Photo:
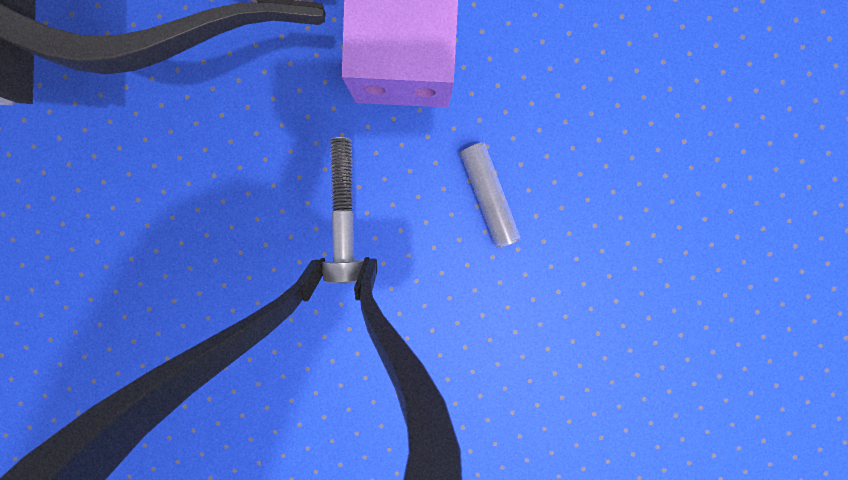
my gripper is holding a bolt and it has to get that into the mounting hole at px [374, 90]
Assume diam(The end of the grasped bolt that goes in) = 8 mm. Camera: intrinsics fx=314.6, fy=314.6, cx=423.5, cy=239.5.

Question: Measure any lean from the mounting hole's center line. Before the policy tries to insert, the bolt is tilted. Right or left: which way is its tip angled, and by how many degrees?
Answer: Left, 3 degrees

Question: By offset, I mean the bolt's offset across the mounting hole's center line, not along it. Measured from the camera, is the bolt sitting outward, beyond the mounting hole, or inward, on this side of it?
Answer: Inward

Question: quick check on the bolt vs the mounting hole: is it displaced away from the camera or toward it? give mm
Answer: toward the camera, 4.5 mm

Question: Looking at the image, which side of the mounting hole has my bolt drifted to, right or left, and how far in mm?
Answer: Left, 11.9 mm

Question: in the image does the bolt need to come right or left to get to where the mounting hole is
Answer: right

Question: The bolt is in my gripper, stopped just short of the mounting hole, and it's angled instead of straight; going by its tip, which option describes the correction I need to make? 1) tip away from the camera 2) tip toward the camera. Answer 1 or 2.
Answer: 2

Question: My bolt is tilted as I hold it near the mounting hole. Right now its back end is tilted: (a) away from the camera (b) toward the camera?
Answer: b

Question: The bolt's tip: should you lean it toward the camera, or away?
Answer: toward
